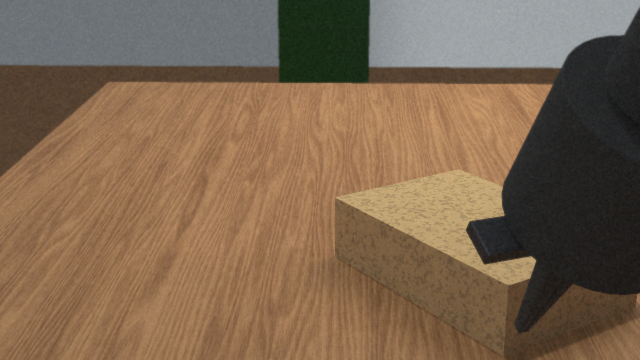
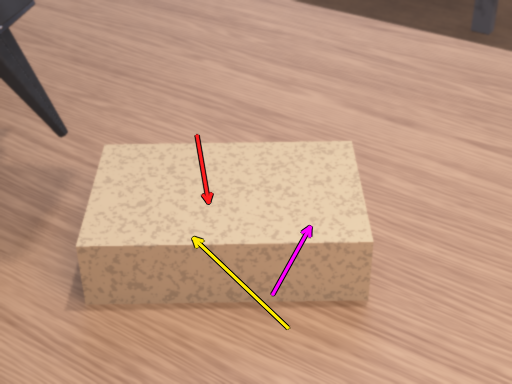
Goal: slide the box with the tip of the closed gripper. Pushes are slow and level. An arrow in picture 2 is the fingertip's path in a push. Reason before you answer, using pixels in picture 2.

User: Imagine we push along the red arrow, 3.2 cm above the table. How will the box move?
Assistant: Center of mass: (227, 217)
Path: (197, 135) to (208, 202)
Looking along the push, its line passes 1.0 cm right of the center of mass.
Pushing on the right turns it counterclockwise.
Answer: It slides, and turns counterclockwise by about 15° (seen from above).
